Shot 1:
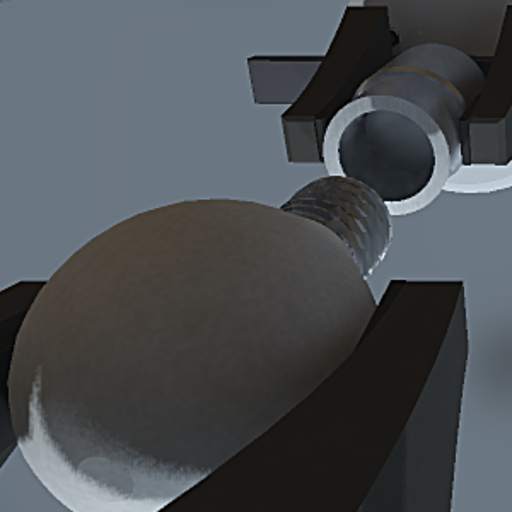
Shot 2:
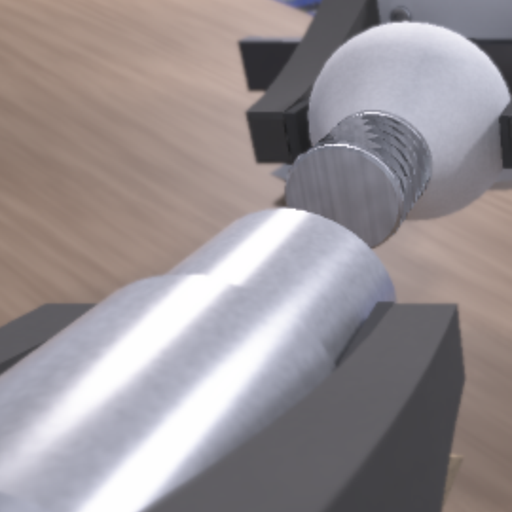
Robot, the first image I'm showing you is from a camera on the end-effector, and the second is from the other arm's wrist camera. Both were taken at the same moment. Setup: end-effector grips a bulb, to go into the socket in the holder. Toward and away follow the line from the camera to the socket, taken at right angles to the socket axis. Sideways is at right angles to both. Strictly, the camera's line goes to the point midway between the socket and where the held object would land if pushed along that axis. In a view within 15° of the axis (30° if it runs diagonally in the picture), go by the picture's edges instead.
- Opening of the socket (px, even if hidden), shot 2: [300, 299]
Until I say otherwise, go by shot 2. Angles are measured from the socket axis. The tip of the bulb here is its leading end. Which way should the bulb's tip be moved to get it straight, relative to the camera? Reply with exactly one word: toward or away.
away
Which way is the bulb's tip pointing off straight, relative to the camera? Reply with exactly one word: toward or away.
toward
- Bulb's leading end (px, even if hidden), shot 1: [344, 221]
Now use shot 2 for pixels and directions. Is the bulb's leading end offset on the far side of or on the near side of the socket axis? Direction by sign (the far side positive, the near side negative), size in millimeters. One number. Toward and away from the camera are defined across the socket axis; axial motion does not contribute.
-1.6
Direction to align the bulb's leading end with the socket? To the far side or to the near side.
Far side
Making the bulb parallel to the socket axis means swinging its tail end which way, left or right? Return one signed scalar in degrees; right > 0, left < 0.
2
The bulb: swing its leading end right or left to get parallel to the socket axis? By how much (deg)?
2° left
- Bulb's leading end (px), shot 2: [342, 201]
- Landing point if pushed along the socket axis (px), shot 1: [378, 179]
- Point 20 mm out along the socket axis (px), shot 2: [363, 229]
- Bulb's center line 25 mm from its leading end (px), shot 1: [271, 300]
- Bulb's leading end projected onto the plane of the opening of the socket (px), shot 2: [276, 265]
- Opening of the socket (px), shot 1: [386, 157]
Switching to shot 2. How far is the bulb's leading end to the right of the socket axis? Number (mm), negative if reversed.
-4.7
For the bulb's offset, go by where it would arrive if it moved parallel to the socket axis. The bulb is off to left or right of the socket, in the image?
Left
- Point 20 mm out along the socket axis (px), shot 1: [352, 197]
